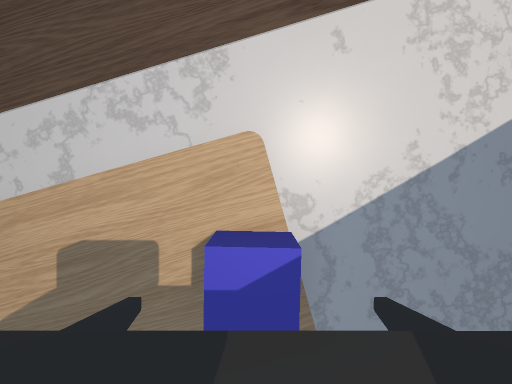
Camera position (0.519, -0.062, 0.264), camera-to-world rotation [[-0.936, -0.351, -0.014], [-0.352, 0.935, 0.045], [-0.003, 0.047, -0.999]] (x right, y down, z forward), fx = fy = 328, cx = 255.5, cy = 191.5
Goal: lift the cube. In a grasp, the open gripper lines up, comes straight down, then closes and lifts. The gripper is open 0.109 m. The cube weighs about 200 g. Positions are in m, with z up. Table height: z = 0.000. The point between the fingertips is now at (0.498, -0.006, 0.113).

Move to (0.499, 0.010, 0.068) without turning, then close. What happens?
The fingers miss it, and close on air.

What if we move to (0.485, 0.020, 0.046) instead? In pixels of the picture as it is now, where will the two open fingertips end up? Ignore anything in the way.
(180, 306) and (341, 306)

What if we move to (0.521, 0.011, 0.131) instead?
(60, 339) and (321, 339)
